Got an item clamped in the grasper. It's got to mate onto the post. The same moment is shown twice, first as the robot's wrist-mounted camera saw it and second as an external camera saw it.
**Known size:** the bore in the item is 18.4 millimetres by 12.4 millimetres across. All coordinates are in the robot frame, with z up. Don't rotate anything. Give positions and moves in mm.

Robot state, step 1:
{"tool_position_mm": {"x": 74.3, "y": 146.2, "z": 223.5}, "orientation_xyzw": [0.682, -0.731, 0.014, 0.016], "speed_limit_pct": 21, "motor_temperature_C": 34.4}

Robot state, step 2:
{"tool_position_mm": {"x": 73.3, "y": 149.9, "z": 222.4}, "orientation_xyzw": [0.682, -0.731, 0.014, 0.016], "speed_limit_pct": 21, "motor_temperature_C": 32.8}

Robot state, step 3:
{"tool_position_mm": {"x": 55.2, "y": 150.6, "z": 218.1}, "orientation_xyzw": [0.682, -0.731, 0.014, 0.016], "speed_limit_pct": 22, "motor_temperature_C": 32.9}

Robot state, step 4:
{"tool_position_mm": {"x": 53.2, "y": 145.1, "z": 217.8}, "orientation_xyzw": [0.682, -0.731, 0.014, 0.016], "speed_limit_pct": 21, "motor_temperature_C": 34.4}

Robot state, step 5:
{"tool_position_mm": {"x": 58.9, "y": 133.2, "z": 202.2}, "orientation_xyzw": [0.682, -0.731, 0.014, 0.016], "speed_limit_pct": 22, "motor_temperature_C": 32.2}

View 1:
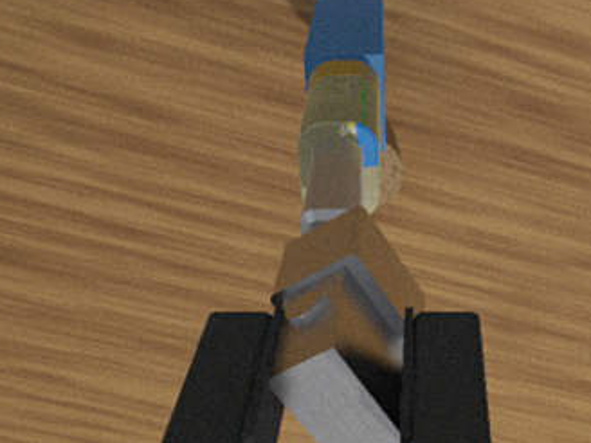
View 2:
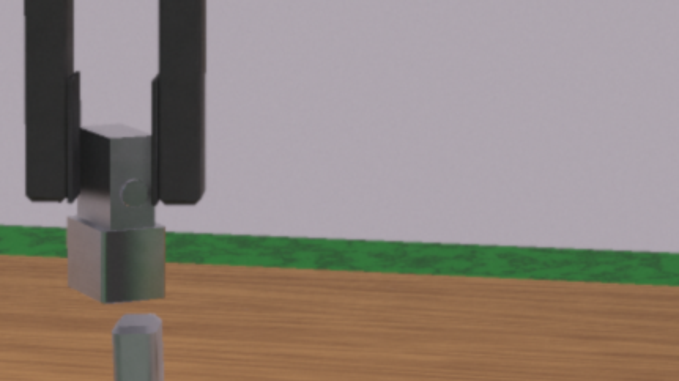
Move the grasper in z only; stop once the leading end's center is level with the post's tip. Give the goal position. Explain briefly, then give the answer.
Now at {"x": 58.9, "y": 133.2, "z": 202.2}
Move by {"x": 0.0, "y": 0.0, "z": -6.9}
x: 58.9 + 0.0 = 58.9
y: 133.2 + 0.0 = 133.2
z: 202.2 - 6.9 = 195.3
=> {"x": 58.9, "y": 133.2, "z": 195.3}
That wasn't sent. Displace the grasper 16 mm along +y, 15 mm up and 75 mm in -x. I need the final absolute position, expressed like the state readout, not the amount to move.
{"x": -16.1, "y": 149.2, "z": 217.2}
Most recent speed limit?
22%
